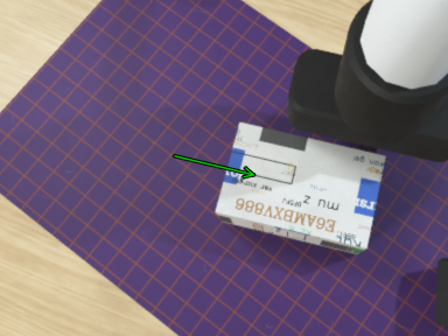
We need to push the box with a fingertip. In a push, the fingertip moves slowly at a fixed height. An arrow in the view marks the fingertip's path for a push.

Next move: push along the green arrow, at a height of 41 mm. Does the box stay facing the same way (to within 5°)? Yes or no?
Yes
